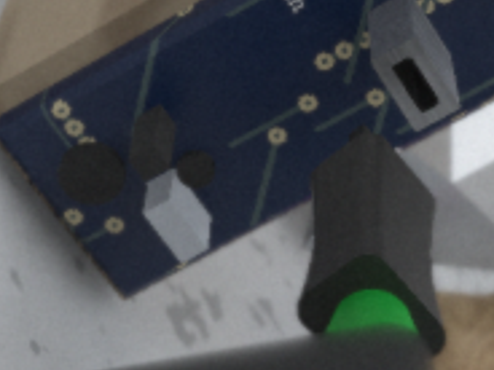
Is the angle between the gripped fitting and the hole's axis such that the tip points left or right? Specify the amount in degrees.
right, 2 degrees
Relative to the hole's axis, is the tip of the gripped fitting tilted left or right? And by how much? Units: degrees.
right, 2 degrees
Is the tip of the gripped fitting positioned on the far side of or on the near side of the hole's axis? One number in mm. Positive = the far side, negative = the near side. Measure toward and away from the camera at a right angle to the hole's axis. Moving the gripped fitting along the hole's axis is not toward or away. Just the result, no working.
5.2
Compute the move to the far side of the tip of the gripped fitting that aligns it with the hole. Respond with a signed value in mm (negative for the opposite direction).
-5.2
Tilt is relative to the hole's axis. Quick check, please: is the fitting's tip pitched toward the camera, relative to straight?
No
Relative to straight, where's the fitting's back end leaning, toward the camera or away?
It's leaning toward the camera.
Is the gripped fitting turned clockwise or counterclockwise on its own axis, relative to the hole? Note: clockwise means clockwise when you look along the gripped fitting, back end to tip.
counterclockwise
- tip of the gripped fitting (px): x=373, y=149
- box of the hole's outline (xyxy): [392, 57, 439, 112]
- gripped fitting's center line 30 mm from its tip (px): x=372, y=294
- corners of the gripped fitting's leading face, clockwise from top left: x=347, y=134, x=363, y=122, x=400, y=165, x=384, y=176
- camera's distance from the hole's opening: 15.5 cm
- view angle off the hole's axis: 26 degrees
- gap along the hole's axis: 2.0 mm
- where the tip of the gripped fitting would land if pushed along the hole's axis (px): x=373, y=139
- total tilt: 7 degrees
